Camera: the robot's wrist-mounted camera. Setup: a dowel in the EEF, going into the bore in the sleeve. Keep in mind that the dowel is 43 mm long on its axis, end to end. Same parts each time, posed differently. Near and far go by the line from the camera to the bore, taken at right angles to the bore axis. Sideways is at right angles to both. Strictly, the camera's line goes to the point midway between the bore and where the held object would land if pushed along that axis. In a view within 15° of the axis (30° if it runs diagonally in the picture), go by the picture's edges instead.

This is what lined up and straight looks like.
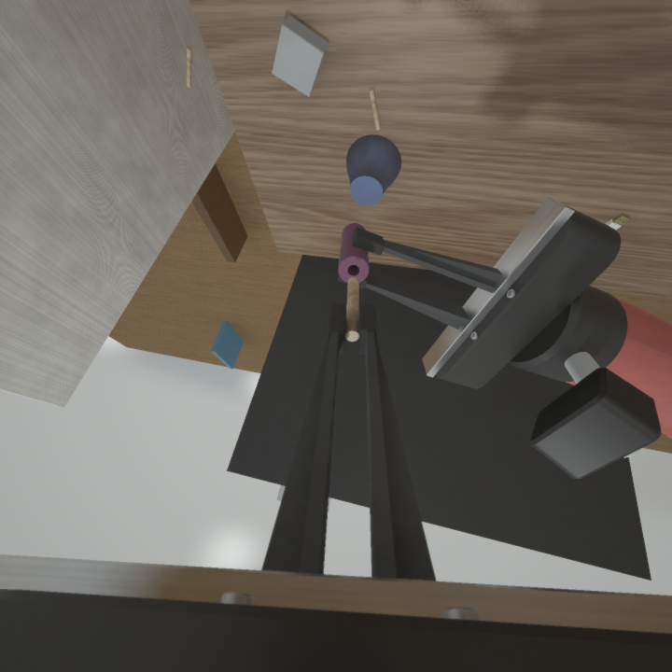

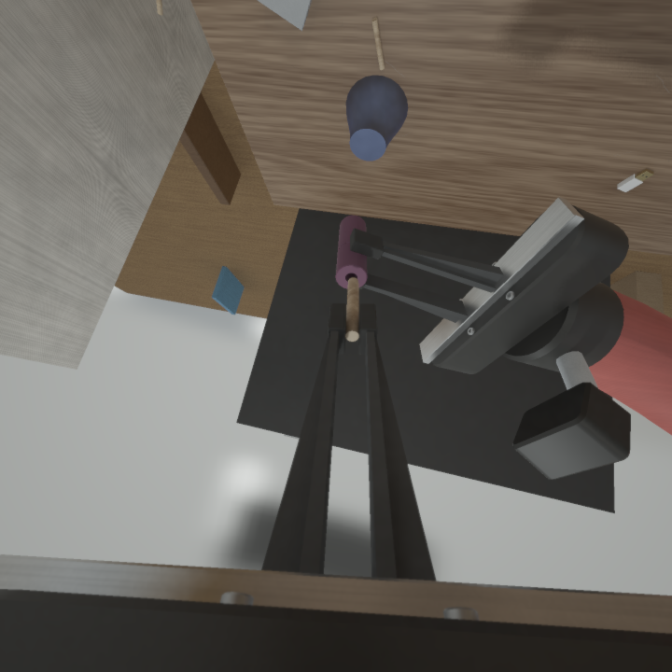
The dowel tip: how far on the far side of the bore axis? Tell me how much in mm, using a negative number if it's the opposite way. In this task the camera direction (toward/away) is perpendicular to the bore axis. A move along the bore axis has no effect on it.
-3

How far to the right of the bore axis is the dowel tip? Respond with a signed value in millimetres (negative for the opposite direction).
1
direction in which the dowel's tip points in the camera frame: [0.05, -0.63, 0.77]

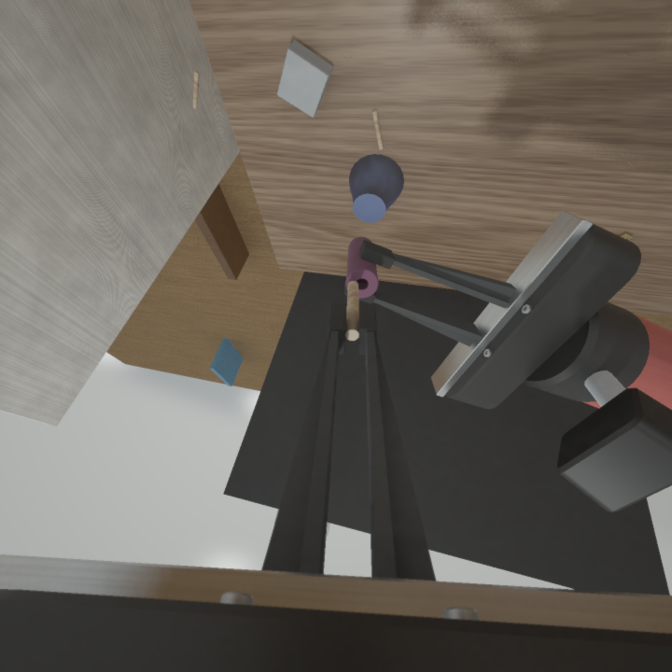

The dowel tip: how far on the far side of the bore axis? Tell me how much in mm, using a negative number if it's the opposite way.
0

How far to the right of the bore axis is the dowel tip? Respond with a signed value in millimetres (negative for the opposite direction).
-5
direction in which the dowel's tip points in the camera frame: [0.05, -0.59, 0.81]

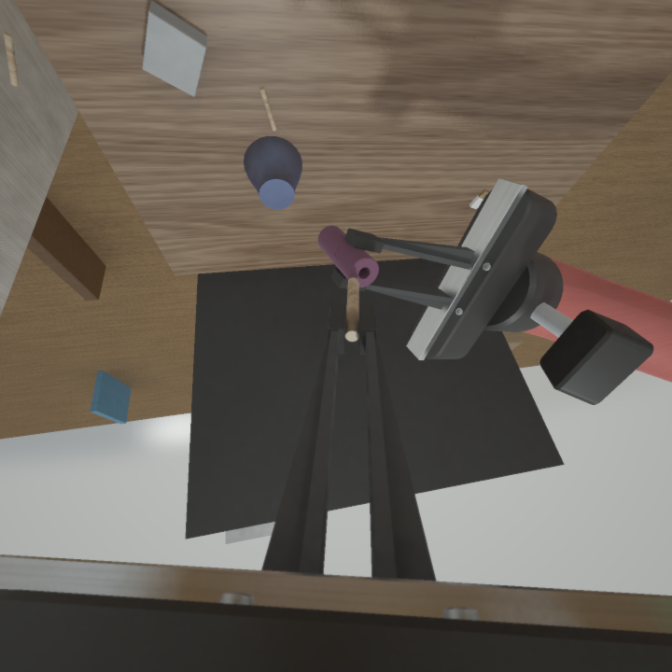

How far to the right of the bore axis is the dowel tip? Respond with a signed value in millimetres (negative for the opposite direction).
-7
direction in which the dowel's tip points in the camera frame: [0.05, -0.63, 0.77]

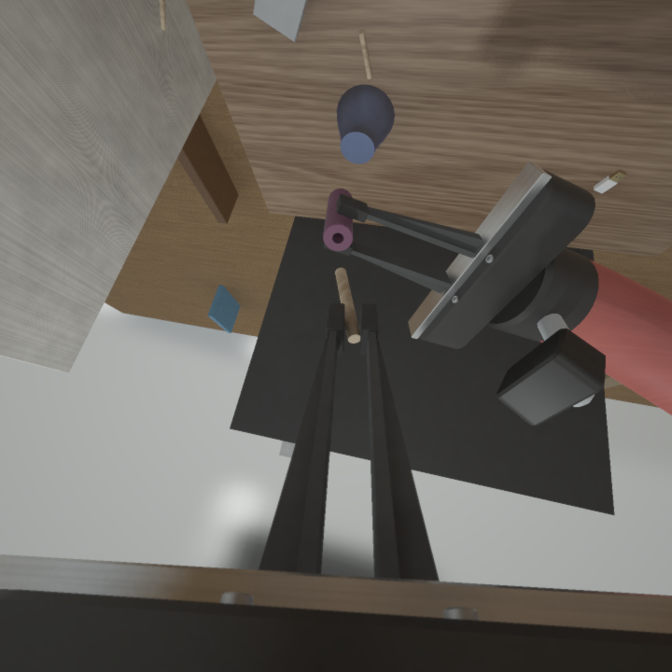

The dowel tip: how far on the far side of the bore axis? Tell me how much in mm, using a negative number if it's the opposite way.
1

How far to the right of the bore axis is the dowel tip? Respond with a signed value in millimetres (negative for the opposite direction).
2
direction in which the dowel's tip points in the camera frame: [-0.12, -0.76, 0.64]

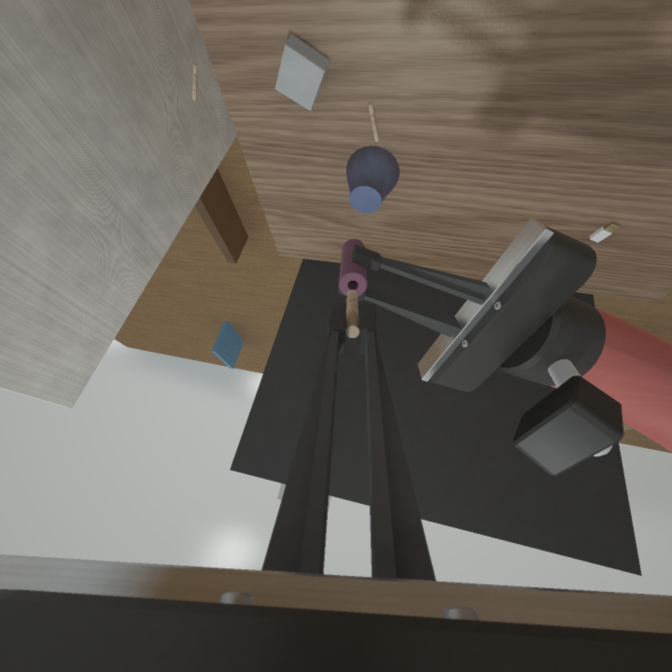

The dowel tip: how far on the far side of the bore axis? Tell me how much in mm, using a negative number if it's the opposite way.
-7

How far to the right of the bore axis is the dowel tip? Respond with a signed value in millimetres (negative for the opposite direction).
0
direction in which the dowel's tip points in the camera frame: [0.05, -0.45, 0.89]

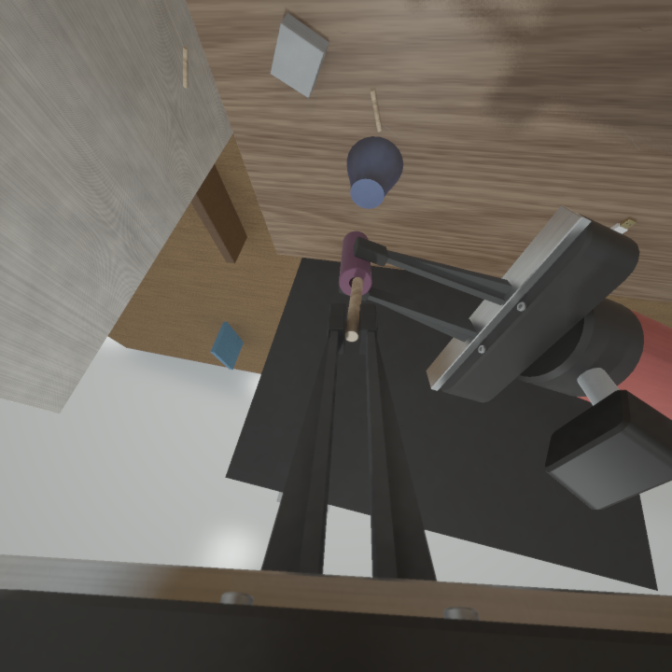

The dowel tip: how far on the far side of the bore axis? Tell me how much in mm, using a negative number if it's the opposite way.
-1

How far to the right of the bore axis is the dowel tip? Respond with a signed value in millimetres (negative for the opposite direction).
1
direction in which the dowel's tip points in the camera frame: [0.11, -0.64, 0.76]

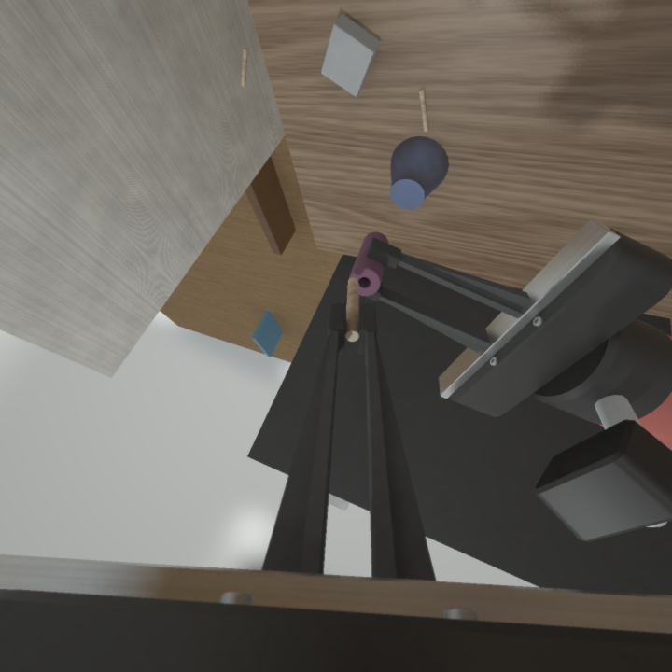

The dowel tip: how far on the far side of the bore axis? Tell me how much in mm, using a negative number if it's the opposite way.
-1

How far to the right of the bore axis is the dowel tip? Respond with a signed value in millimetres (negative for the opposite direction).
-6
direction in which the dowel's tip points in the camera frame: [0.05, -0.63, 0.77]
